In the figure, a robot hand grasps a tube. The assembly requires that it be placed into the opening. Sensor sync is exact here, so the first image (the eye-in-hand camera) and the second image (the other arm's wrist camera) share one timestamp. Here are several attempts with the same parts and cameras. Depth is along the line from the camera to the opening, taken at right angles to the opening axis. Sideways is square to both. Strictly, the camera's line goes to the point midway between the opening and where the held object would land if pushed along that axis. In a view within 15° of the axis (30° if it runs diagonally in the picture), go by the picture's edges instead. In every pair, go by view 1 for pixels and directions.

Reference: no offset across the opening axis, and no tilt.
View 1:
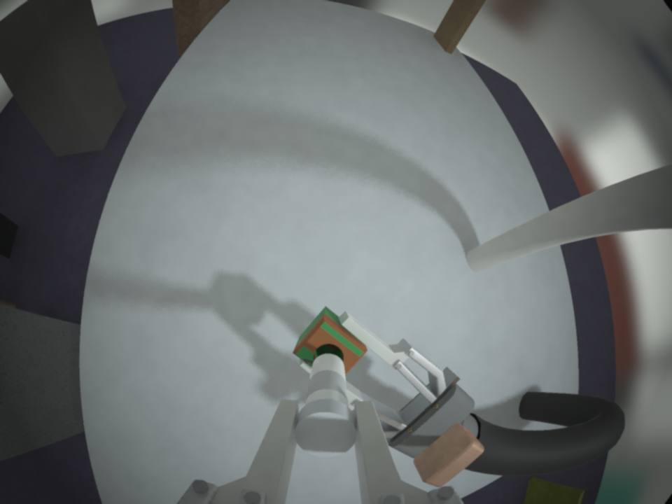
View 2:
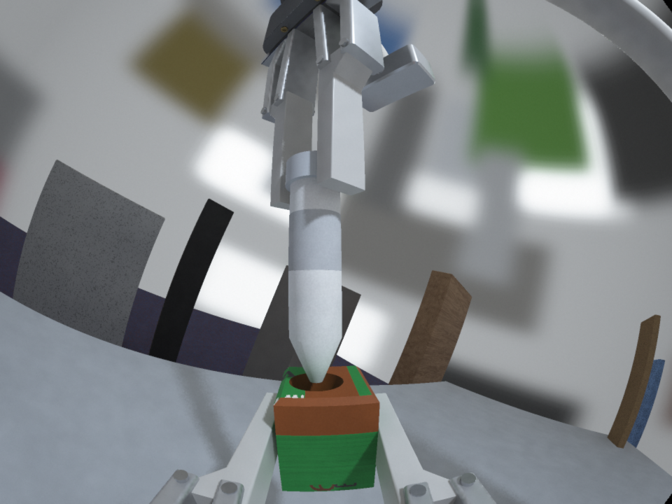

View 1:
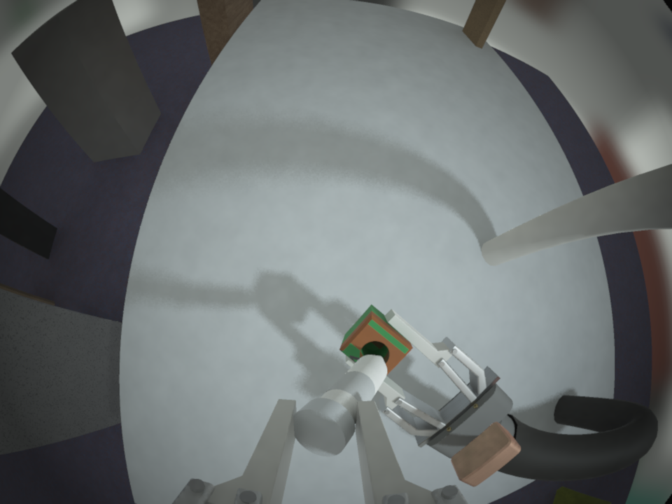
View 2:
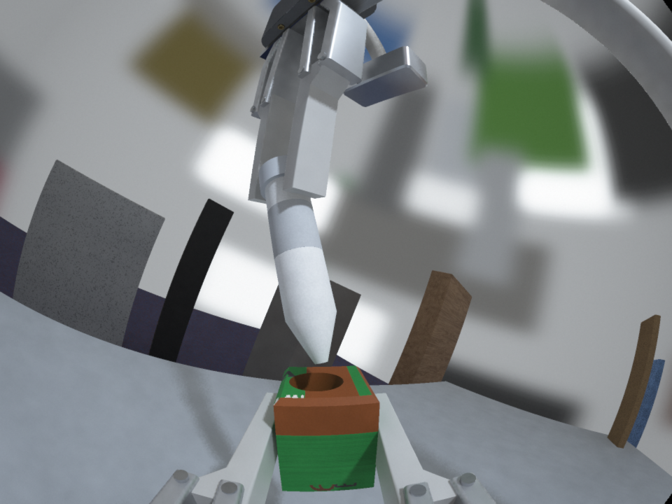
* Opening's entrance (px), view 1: (374, 354)

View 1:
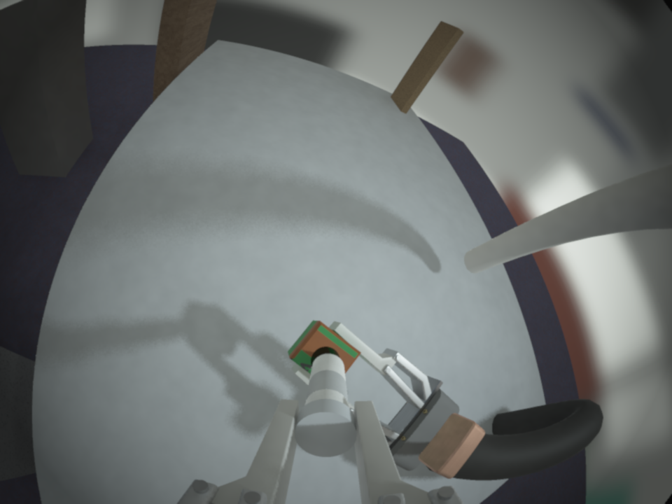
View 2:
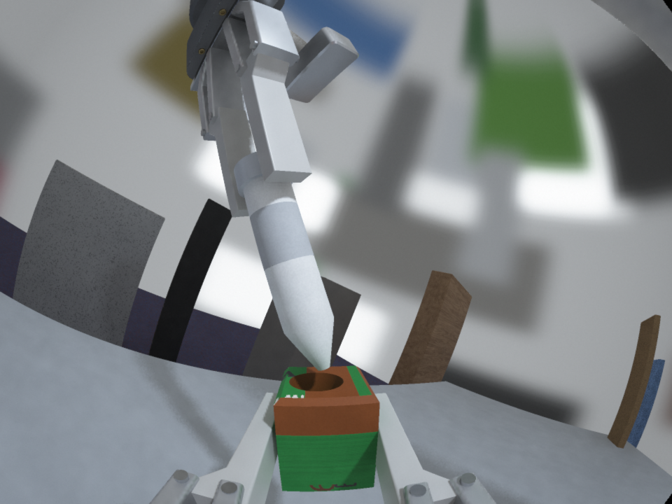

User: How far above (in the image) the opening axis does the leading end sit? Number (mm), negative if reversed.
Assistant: 3.2

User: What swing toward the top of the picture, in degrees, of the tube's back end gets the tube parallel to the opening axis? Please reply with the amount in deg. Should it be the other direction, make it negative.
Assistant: 13
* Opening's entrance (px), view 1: (325, 360)

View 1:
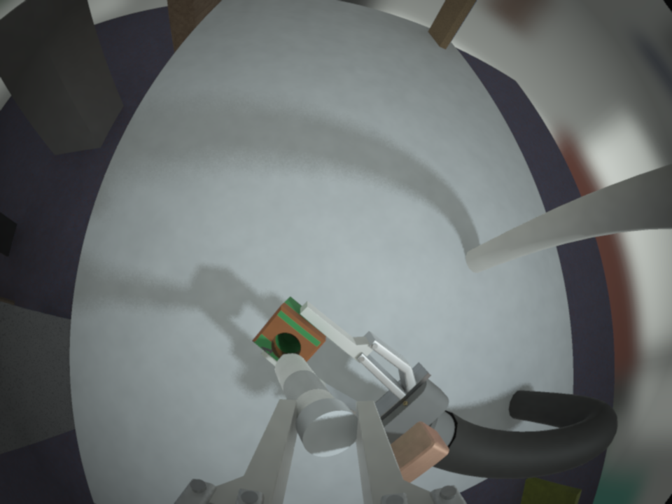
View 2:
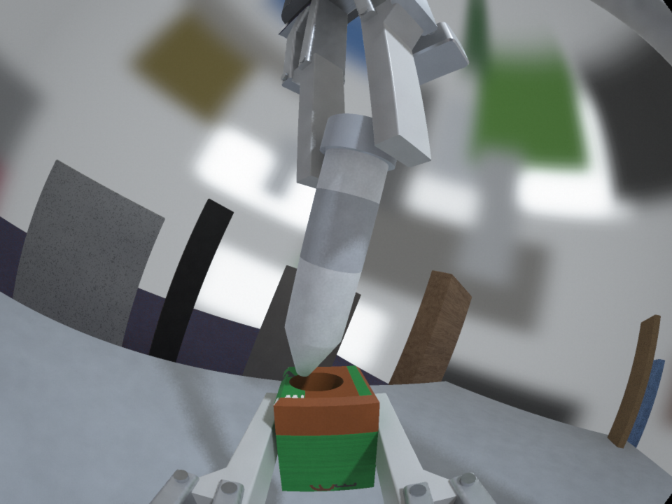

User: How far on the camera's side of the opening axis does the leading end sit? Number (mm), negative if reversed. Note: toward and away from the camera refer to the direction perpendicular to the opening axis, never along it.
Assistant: -6.1
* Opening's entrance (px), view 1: (286, 346)

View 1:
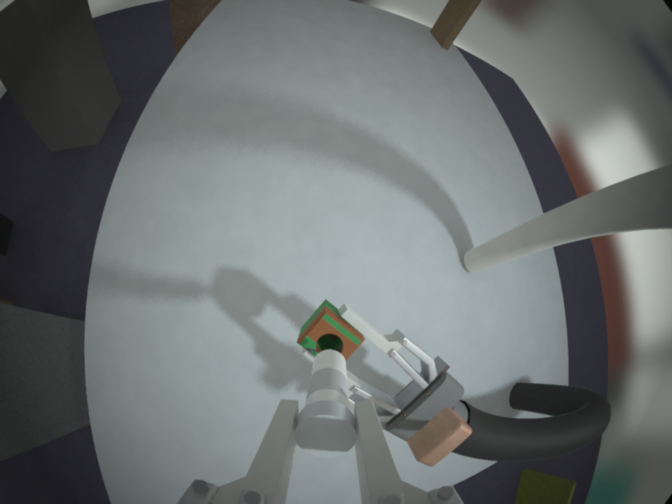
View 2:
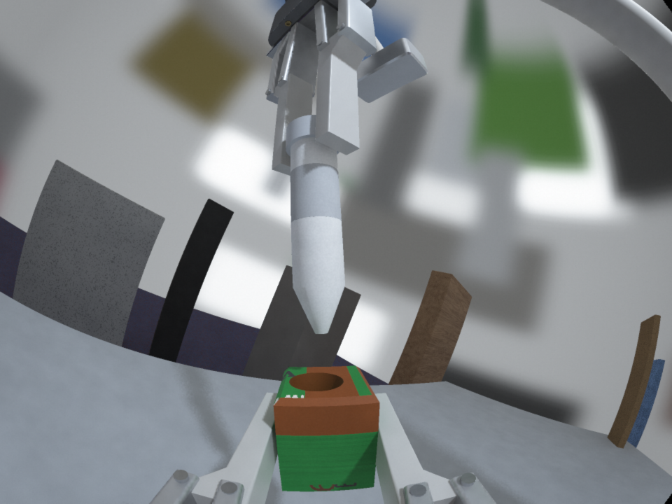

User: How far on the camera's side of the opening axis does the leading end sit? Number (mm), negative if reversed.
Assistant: 3.0

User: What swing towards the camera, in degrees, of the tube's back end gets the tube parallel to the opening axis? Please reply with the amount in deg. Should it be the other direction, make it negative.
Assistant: 1
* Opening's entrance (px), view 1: (329, 346)
